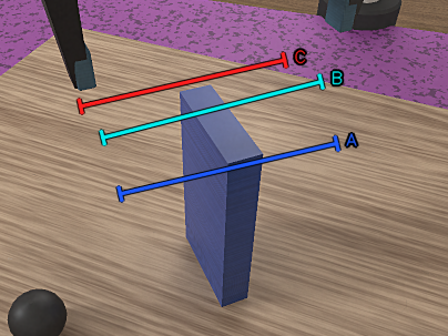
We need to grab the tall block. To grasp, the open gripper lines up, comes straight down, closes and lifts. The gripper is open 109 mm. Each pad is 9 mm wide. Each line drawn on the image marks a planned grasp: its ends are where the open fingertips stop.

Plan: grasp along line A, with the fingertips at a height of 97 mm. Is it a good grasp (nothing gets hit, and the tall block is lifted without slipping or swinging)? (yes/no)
yes
